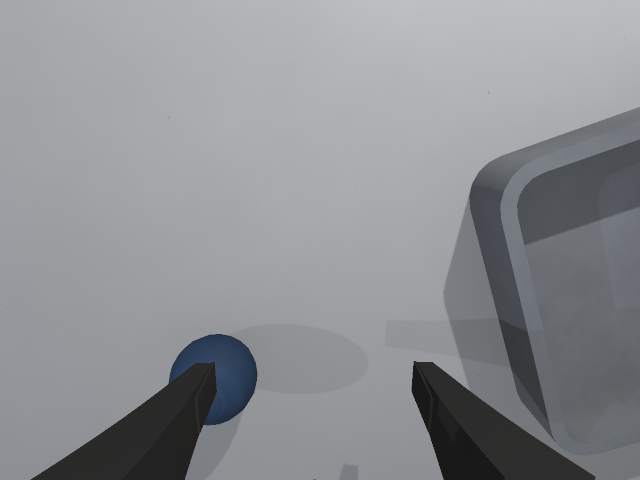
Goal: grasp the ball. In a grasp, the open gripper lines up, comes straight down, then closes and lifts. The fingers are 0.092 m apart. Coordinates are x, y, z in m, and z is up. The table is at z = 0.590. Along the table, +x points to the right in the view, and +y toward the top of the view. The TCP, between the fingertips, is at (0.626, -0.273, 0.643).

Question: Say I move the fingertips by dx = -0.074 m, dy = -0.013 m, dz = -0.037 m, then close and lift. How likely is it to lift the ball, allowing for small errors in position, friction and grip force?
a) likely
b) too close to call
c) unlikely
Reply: a

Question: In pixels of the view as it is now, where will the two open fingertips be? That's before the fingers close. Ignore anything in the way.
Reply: (106, 357) and (266, 356)

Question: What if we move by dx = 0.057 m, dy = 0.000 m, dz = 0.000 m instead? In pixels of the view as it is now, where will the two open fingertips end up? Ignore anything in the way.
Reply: (337, 375) and (532, 374)

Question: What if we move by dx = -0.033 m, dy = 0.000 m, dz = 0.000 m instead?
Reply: (145, 377) and (342, 376)
